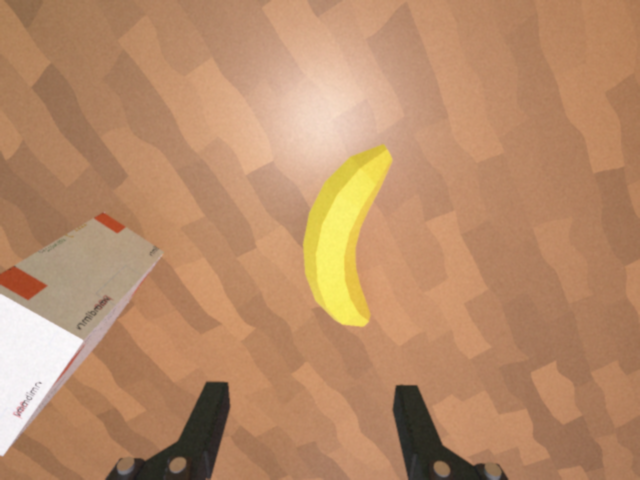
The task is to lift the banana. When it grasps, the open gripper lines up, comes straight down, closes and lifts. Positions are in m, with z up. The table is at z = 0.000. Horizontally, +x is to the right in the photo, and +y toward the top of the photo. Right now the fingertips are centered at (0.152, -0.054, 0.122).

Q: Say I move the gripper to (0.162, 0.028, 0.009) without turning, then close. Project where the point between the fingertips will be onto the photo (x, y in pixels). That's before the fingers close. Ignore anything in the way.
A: (331, 141)

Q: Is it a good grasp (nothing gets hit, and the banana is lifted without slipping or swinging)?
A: No.

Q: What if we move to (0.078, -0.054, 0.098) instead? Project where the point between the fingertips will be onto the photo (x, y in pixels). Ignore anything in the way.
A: (146, 356)

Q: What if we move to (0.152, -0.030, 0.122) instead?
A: (311, 346)

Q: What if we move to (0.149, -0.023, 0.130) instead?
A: (302, 344)

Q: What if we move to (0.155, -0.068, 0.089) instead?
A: (320, 365)

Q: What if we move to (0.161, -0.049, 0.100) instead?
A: (332, 351)

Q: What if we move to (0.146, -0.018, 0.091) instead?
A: (297, 277)

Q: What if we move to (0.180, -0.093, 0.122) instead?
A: (379, 465)

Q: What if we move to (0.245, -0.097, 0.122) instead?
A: (528, 472)
